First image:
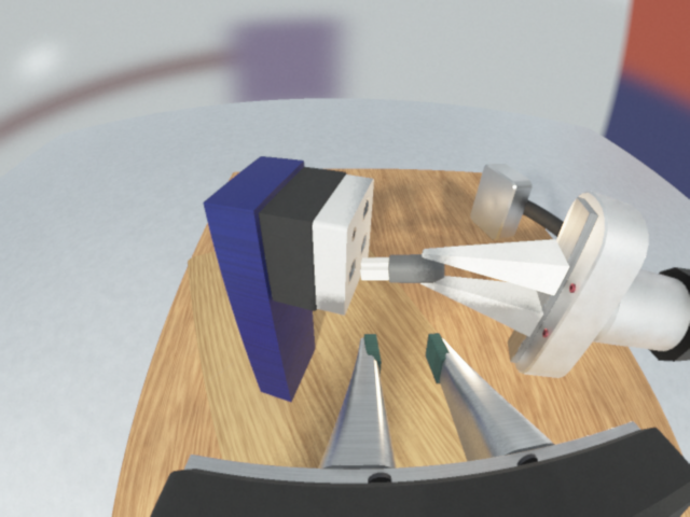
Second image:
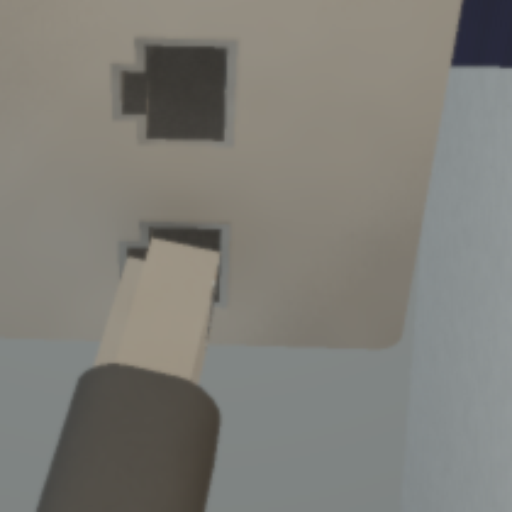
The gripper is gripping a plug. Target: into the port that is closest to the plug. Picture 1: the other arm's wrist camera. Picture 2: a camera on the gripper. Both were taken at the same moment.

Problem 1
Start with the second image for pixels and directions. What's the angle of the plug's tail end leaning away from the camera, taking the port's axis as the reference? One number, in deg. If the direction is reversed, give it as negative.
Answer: -6

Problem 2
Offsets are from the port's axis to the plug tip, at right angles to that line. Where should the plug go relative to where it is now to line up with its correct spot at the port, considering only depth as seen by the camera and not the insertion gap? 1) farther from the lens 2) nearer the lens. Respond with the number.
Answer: 1

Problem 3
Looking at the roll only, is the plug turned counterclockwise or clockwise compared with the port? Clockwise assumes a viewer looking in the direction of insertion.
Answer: Clockwise

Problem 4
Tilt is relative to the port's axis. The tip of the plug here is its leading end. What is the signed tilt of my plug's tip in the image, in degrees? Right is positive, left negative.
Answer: 10°

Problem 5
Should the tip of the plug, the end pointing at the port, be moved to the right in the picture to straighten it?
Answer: No

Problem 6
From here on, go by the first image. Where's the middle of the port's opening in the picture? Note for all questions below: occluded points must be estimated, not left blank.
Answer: (352, 271)

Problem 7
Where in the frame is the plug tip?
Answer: (362, 268)

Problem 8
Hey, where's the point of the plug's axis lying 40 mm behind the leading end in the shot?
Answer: (435, 268)

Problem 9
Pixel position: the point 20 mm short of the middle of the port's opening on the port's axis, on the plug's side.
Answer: (388, 278)

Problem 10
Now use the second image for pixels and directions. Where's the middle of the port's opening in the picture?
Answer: (184, 265)

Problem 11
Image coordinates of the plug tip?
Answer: (182, 284)

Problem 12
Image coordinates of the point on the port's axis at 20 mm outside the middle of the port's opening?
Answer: (178, 456)

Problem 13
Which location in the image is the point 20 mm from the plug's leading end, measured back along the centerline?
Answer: (133, 470)

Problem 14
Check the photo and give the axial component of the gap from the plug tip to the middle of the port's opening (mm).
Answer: 4.8 mm

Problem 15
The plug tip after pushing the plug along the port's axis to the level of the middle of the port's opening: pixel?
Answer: (183, 243)

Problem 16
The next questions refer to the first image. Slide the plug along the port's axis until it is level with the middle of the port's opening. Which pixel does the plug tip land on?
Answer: (354, 266)

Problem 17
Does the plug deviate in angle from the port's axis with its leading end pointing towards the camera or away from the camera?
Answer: Away

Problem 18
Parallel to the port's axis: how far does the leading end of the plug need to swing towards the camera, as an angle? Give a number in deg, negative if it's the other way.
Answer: 2

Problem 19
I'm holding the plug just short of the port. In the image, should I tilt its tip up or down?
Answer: Up

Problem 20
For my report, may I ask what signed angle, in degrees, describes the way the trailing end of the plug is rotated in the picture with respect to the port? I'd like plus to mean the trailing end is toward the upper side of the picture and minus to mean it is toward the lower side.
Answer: +11°

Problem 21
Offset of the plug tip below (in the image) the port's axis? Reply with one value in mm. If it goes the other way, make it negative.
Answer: -2.6

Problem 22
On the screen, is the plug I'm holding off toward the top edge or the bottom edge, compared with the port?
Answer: top
